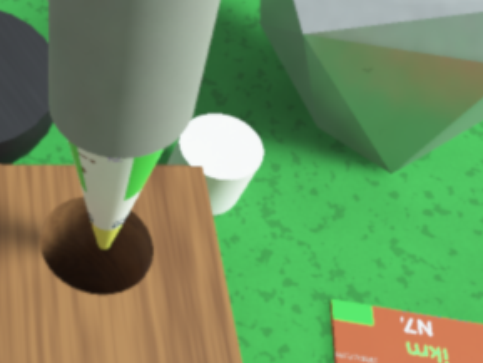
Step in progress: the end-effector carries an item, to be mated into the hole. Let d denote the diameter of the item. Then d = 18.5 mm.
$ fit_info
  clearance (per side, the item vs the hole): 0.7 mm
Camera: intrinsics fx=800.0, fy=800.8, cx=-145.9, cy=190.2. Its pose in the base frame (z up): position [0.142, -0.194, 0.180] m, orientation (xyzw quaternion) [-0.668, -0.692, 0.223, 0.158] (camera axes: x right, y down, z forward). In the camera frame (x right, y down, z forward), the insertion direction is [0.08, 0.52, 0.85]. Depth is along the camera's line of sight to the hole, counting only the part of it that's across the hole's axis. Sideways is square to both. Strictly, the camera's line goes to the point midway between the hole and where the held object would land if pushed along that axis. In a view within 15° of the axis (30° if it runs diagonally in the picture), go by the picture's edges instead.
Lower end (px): (103, 244)
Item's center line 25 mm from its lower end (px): (112, 166)
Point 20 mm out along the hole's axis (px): (118, 185)
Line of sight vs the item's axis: 28 degrees
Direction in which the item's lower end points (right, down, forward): [0.20, 0.53, 0.83]
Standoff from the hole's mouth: 2.9 mm
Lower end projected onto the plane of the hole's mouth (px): (100, 251)
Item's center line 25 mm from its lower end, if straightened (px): (134, 166)

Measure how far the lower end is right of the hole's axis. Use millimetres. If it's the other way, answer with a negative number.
1.3

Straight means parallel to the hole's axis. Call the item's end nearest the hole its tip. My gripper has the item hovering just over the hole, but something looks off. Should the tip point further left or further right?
Further left.

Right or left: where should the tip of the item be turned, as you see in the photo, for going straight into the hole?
left

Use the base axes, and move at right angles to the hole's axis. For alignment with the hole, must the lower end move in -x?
Yes

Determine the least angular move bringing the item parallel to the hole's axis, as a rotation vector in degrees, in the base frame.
[-7, 1, 0]

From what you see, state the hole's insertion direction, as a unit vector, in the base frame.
[0.00, 0.00, -1.00]

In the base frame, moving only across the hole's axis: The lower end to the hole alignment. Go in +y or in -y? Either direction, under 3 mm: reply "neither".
neither

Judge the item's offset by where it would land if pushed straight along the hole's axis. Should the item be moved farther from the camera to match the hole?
Yes

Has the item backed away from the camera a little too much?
No

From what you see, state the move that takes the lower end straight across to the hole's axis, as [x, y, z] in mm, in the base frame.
[-1.6, -0.7, 0.0]
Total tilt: 7 degrees
